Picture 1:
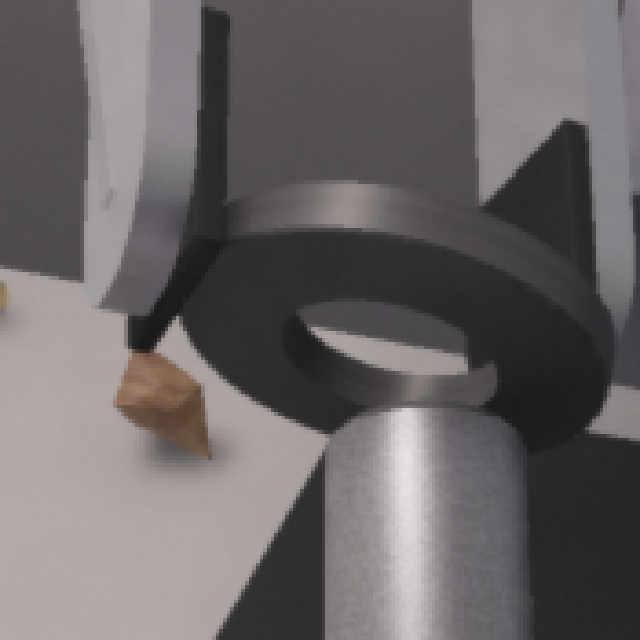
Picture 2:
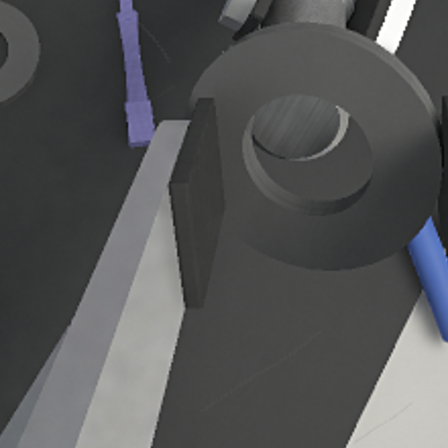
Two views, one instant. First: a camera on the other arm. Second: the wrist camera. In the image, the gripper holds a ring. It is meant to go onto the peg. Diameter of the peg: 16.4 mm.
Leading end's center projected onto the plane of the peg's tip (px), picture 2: (314, 121)

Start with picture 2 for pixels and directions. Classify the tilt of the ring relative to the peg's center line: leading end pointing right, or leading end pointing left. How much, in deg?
Right, 13°
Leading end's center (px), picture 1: (388, 361)
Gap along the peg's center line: 6 mm

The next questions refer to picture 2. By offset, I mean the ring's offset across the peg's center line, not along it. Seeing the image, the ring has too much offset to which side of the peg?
The right

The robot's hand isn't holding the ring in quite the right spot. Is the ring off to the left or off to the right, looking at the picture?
It's off to the right.
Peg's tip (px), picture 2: (294, 119)
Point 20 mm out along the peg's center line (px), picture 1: (418, 224)

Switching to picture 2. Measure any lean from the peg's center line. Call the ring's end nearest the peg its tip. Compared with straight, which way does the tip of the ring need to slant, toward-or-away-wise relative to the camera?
Toward the camera
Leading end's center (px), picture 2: (313, 143)

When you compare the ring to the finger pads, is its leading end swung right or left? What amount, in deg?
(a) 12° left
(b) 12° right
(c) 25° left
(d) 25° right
b
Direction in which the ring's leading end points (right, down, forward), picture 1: [-0.22, 0.93, -0.30]
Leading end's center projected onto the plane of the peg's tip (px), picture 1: (389, 431)
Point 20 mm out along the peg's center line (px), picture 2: (286, 199)
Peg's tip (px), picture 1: (423, 435)

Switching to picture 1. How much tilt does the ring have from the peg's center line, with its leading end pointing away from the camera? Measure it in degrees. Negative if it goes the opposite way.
-1

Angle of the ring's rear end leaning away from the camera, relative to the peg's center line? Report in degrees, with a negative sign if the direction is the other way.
1
